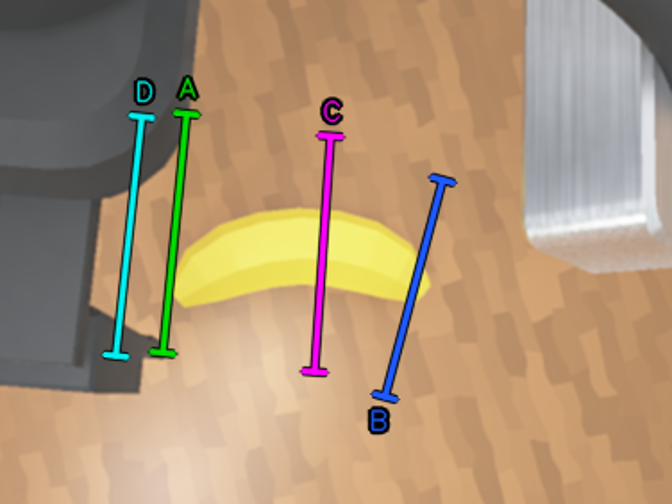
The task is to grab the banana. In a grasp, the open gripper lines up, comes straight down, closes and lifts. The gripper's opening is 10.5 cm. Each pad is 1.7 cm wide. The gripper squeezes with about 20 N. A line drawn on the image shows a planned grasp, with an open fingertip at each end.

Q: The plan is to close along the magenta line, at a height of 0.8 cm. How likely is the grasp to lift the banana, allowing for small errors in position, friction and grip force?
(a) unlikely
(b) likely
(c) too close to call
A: b
